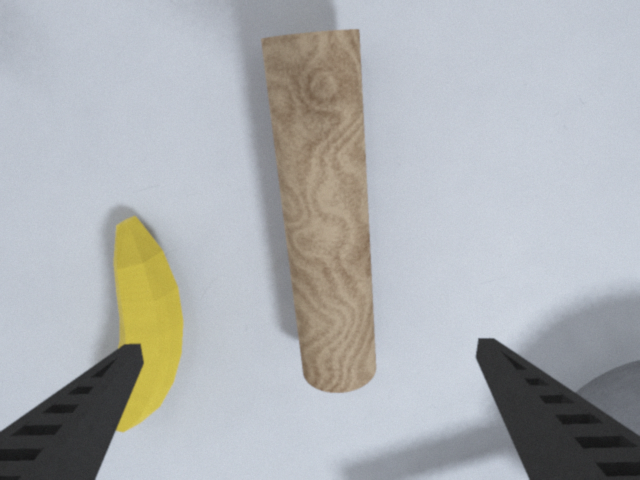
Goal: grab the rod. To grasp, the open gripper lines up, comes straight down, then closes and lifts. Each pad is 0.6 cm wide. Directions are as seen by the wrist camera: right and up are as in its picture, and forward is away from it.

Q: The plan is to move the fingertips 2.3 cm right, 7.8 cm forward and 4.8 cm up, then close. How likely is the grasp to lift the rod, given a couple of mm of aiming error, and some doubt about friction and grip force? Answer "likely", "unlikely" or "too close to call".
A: likely
